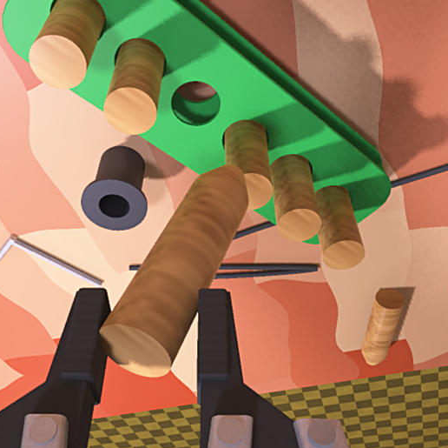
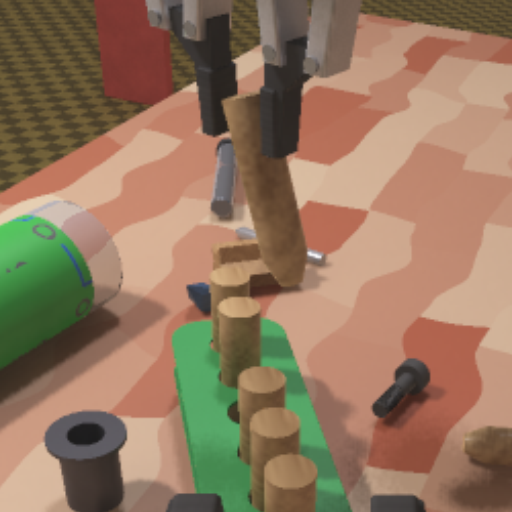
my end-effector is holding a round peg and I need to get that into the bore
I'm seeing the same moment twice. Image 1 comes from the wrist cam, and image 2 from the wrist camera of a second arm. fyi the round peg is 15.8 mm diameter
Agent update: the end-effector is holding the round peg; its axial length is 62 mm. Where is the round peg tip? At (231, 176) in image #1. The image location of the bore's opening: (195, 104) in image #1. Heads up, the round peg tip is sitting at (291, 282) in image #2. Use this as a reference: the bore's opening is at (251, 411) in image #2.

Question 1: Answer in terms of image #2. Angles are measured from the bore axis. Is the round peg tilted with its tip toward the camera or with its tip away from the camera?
It's tilted 14° with its tip toward the camera.

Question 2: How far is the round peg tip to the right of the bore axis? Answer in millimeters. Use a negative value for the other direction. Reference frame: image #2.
+14.4

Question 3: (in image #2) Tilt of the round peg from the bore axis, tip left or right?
Right

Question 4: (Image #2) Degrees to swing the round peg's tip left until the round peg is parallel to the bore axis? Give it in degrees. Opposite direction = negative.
+14

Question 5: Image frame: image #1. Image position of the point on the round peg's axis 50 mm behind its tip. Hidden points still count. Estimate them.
(157, 308)

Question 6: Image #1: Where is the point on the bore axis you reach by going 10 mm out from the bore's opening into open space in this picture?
(195, 118)

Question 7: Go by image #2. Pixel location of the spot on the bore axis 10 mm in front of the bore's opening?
(250, 390)

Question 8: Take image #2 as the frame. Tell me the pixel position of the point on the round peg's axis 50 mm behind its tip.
(255, 132)

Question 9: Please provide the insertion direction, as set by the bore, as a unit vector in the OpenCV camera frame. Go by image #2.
[-0.08, 0.79, 0.61]

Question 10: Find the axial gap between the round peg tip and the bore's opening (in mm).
55.5 mm

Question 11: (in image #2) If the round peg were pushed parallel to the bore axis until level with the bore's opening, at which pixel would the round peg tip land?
(289, 412)

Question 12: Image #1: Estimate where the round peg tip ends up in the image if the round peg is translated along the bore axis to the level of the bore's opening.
(227, 80)
